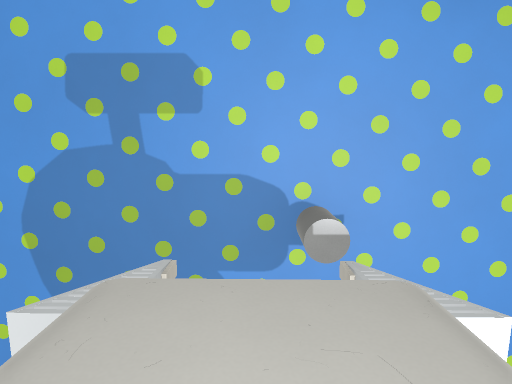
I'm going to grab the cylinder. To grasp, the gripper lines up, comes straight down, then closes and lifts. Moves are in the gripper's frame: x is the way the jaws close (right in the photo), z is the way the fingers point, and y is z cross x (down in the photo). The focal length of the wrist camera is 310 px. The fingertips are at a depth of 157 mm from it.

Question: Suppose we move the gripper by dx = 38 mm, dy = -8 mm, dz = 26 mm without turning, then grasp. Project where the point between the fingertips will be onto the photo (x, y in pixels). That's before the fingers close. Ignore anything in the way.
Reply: [323, 238]

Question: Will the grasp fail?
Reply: No

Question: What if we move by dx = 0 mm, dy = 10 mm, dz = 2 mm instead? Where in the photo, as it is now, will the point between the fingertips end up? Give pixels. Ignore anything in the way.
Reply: [257, 285]

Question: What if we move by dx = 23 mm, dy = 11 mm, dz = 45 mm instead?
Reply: [293, 258]

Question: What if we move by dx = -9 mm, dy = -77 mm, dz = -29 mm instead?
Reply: [234, 103]

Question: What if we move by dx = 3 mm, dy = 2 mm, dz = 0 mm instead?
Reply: [263, 272]

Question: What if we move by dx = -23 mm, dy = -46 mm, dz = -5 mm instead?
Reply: [208, 178]

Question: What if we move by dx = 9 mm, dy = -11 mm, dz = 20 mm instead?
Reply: [274, 234]
